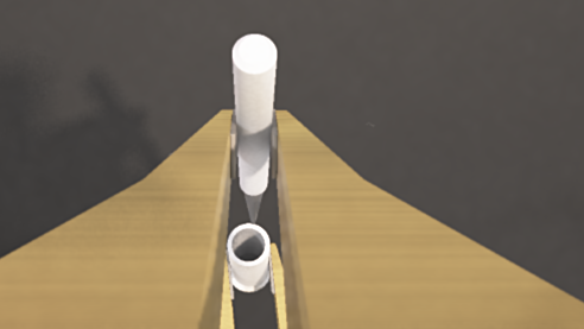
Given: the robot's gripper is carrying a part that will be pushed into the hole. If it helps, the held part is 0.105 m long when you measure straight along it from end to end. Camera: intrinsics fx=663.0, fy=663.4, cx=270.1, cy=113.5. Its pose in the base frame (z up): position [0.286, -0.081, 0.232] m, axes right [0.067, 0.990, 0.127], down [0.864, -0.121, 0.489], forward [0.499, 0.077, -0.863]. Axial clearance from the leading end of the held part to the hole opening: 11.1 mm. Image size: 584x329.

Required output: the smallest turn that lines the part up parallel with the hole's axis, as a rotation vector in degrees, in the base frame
[0, 0, 0]
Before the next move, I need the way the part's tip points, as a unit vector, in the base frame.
[0.80, 0.00, -0.60]
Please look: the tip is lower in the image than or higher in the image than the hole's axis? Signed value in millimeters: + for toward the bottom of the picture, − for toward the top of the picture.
-4
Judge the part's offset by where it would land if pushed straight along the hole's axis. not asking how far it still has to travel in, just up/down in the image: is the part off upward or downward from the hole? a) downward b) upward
b
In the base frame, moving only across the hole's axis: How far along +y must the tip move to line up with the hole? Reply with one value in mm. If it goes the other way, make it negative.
-2
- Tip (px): x=253, y=223
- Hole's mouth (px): x=248, y=244
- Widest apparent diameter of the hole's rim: 34 px
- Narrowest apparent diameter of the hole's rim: 34 px
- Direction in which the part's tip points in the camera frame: [-0.03, 0.39, 0.92]
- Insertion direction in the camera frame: [-0.02, 0.39, 0.92]
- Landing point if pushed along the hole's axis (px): x=253, y=231
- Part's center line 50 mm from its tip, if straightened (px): x=253, y=169
